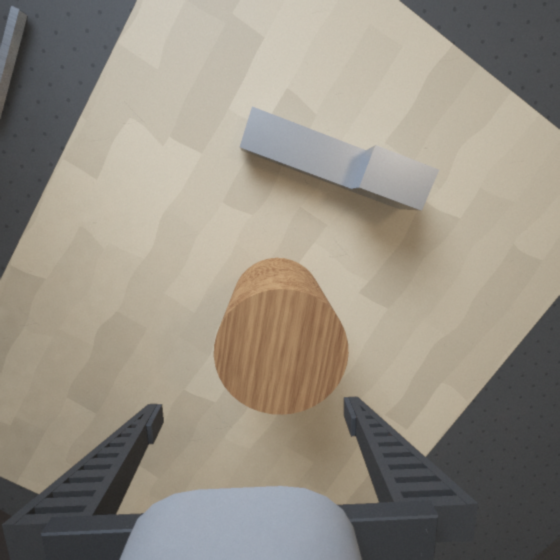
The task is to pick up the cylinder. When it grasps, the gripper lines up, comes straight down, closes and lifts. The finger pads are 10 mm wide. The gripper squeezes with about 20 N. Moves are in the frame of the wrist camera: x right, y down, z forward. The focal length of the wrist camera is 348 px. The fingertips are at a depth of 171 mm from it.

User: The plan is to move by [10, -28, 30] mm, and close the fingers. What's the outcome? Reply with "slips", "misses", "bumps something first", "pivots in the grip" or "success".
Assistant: success

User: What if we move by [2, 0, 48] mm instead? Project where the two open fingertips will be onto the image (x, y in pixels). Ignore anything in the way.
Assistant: [191, 383] and [331, 378]

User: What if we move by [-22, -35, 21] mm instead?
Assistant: [136, 333] and [297, 328]
